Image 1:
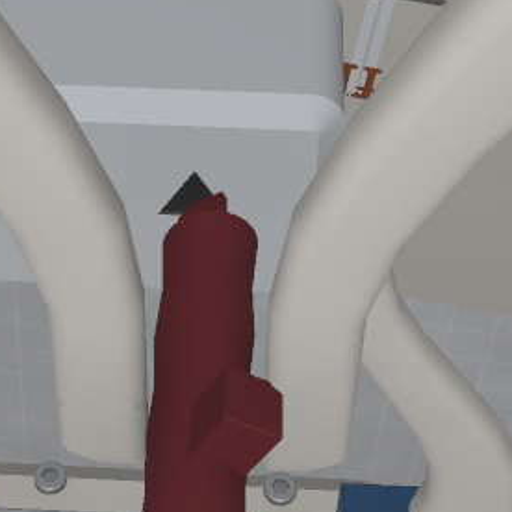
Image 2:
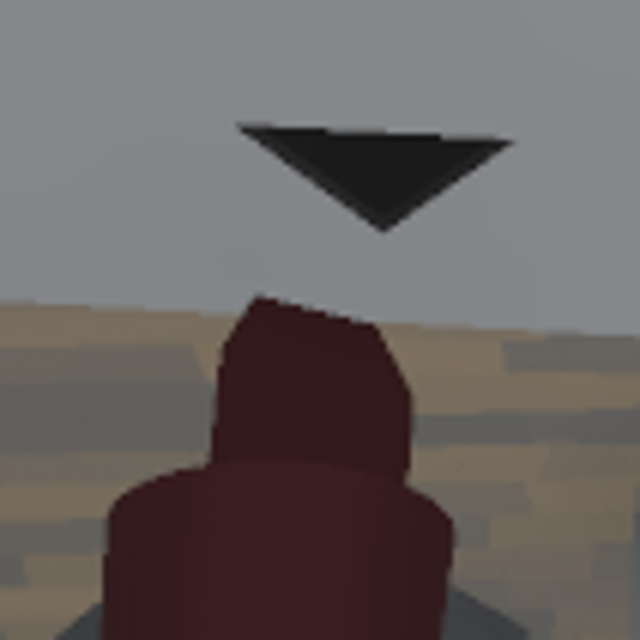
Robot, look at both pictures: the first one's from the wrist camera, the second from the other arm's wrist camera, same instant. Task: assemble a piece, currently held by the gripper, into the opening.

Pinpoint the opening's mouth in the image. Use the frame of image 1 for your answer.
(194, 201)
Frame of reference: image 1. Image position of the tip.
(212, 203)
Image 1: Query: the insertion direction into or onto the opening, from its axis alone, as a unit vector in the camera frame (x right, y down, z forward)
[0.06, -0.75, 0.66]
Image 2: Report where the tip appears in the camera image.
(300, 322)
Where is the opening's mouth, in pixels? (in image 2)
(377, 166)
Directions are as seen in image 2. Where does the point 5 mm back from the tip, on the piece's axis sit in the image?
(279, 534)
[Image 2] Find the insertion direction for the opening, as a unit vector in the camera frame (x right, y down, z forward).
[0.06, -0.82, 0.57]
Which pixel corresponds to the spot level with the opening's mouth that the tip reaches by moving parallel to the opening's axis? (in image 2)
(310, 210)
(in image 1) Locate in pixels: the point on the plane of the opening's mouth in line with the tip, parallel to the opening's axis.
(213, 180)
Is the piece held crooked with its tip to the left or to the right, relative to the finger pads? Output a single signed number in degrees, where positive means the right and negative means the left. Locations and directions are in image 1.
0
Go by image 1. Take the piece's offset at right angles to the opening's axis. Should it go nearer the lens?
No
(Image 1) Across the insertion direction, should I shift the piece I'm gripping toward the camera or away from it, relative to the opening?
I should shift it away from the camera.
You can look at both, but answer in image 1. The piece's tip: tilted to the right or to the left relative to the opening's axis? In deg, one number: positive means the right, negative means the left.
0
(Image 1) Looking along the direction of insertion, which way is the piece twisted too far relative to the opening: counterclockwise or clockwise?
clockwise
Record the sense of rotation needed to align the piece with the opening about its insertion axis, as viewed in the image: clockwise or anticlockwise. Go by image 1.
anticlockwise
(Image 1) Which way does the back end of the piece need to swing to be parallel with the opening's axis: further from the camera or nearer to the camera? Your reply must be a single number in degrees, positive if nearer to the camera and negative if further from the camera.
0
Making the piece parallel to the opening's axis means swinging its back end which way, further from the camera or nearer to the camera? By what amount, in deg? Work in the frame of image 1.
0 degrees
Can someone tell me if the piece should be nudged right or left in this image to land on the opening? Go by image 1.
It should be nudged left.
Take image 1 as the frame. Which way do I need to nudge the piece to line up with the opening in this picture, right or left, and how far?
Left, 1.6 mm
